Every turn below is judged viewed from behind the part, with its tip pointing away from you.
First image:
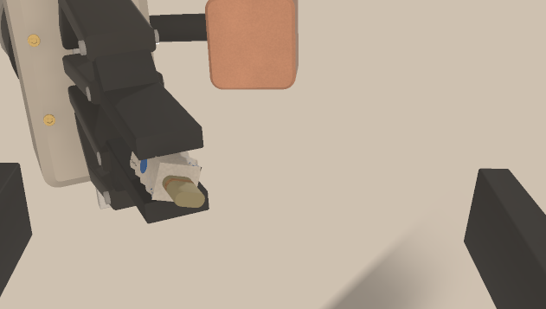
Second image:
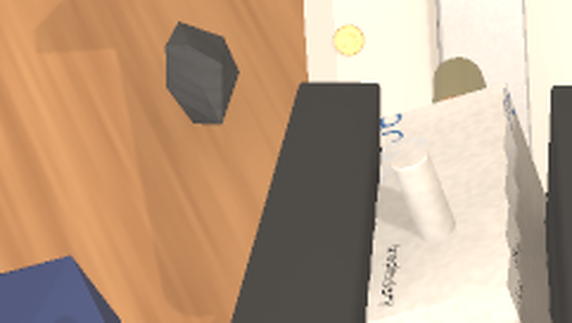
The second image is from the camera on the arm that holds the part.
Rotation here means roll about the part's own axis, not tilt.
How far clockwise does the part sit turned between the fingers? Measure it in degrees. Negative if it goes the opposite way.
-19

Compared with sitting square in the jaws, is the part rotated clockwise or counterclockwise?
counterclockwise

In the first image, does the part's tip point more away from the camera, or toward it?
toward
